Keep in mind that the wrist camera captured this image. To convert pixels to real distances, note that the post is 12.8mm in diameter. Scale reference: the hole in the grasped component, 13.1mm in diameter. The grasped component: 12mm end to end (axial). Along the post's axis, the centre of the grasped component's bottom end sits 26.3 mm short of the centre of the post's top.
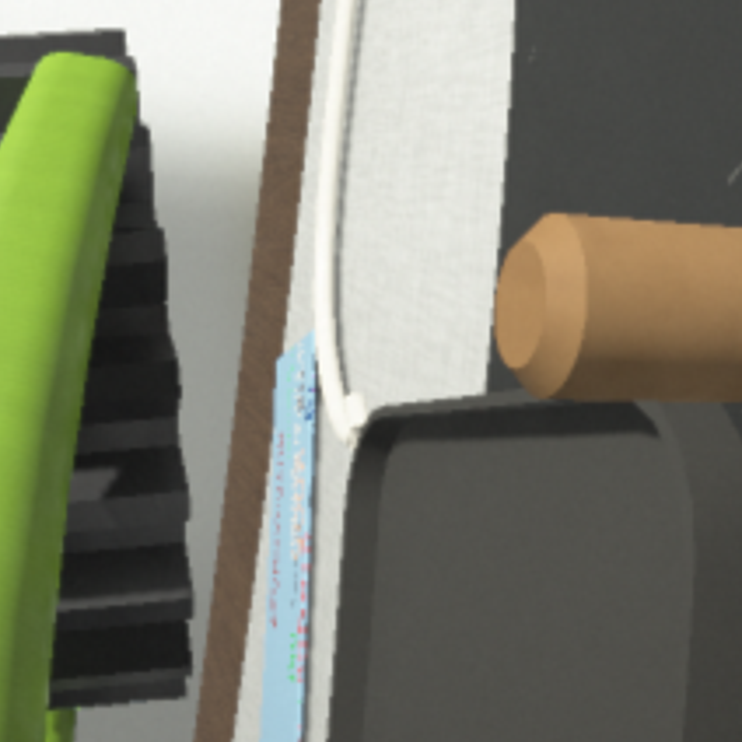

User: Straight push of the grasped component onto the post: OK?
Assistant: Not yet. Swing the grasped component's rear end 11 degrees up in the image, pivoting on its leading end. Move the grasped component 5 mm up in the image and 10 mm away from the camera. Then guide it straight on.
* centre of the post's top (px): x=519, y=304
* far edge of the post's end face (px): x=495, y=304
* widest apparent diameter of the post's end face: 128 px
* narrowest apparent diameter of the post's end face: 50 px
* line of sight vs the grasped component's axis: 85 degrees
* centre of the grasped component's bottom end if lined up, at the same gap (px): x=133, y=271
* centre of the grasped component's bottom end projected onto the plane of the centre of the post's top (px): x=577, y=390
